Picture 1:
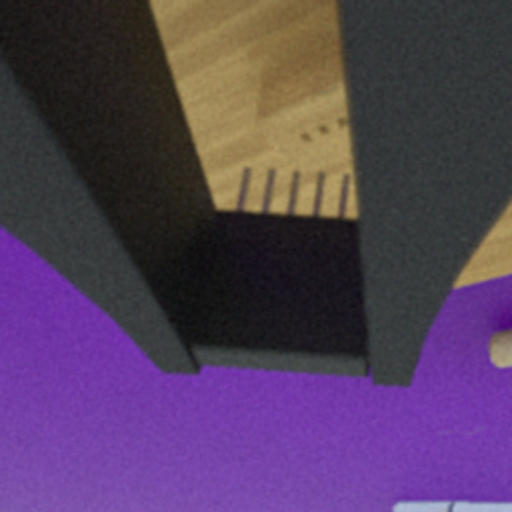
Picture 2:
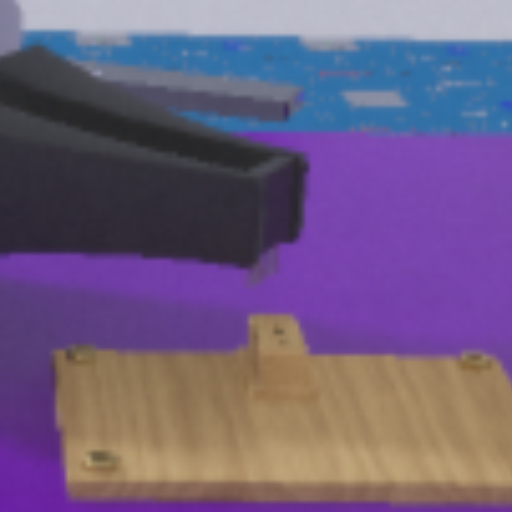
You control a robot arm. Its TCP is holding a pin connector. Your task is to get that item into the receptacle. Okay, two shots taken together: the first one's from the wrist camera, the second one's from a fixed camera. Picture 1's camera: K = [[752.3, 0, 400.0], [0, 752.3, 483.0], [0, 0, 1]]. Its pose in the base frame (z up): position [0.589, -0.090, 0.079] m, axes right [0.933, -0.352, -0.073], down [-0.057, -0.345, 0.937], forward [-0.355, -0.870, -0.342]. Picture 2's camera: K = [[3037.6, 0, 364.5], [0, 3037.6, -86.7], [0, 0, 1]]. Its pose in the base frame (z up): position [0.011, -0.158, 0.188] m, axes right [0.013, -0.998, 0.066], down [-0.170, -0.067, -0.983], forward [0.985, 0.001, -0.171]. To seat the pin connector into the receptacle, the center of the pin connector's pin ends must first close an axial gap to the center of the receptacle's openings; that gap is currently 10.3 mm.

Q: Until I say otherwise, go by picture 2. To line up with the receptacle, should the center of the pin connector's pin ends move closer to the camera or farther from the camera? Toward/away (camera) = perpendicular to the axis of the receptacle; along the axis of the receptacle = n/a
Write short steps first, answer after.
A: Picture 2: tip at x=261, y=280, receptacle at x=278, y=331
Picture 1: tip at x=309, y=173, receptacle at x=352, y=119
Let g be the gap along the axis, d the offset away from picture 2's camera, and s the offset to the right in picture 2
s ≈ -3.8 mm
In picture 2 it looks 9.2 mm out along the axis: 0.95 g + 0.3 d = 9.2
In picture 1 it looks -3.6 mm across the axis (right is positive): 0.86 d + 0.52 s = -3.6
Solving: g = 10.3 mm, d = -1.9 mm
So: Farther
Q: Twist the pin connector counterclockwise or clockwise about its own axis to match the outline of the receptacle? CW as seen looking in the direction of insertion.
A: Counterclockwise
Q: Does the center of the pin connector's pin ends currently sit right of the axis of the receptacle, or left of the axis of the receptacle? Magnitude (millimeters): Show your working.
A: Tip at x=261, y=280, receptacle at x=278, y=331
Gap along the axis ≈ 10.3 mm
Pushed straight in, it lands at x=258, y=333
Its miss has a component of 20.3 px left
Scale that way ≈ 5.36 px/mm
Offset = 20.3 / 5.36 = 3.8 mm
So: 3.8 mm left
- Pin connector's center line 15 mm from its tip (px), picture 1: x=290, y=299
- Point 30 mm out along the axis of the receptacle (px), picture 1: x=322, y=359
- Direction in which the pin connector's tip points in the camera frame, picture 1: [0.08, -0.94, 0.34]
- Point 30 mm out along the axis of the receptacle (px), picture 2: x=288, y=176
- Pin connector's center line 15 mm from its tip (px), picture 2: x=266, y=202
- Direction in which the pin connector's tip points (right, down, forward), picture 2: [-0.07, 0.98, 0.18]
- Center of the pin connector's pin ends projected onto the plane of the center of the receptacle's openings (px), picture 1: x=320, y=96
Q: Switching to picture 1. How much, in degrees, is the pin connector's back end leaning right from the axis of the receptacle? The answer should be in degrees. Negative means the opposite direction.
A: 0
